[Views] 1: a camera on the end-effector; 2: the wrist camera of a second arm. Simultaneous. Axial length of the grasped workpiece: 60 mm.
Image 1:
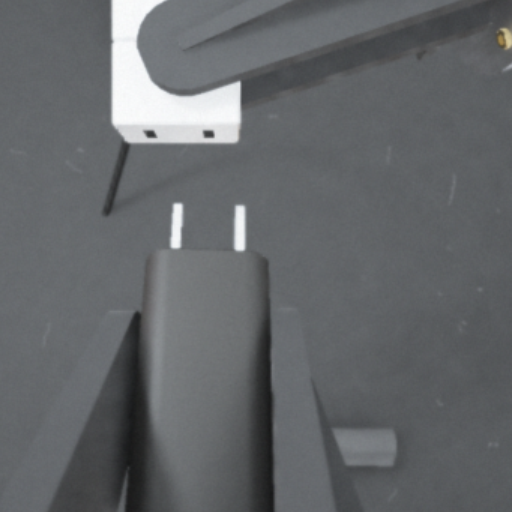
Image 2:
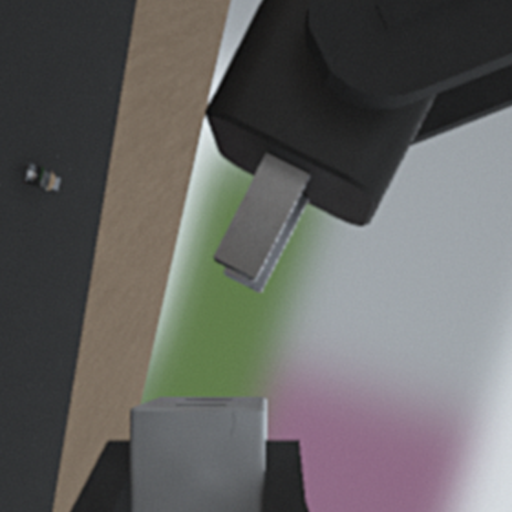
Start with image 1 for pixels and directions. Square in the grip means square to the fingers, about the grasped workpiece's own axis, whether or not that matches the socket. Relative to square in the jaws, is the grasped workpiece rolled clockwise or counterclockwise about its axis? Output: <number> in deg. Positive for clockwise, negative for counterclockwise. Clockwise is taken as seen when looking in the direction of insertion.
+5.6
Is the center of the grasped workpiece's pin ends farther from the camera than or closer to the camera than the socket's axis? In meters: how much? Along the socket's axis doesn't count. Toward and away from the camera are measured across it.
closer, 0.0055 m
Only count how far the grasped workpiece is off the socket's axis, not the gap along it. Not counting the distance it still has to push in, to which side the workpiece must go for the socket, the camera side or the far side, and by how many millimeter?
To the far side, 5.5 mm.
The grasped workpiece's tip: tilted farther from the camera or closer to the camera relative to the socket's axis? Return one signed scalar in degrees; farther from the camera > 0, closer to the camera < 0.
+27.2
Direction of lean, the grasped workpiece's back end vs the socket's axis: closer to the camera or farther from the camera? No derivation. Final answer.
closer
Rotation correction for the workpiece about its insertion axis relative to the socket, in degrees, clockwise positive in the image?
-2.6
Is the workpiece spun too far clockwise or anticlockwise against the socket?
clockwise
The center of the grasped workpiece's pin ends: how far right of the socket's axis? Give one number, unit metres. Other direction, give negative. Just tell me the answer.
+0.0061
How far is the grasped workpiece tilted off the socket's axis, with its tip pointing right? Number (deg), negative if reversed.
+2.4
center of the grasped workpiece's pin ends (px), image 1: (209, 212)
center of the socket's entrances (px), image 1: (179, 134)
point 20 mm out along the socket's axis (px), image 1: (180, 225)
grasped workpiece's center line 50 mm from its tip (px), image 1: (202, 460)
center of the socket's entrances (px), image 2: (205, 401)
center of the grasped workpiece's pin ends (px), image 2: (237, 277)
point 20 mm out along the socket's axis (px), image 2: (204, 266)
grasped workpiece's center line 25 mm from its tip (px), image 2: (320, 117)
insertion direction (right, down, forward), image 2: [0.00, 1.00, 0.04]
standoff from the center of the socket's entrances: 0.0177 m
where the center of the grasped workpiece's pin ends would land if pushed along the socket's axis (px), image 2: (238, 404)
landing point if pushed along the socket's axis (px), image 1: (208, 128)
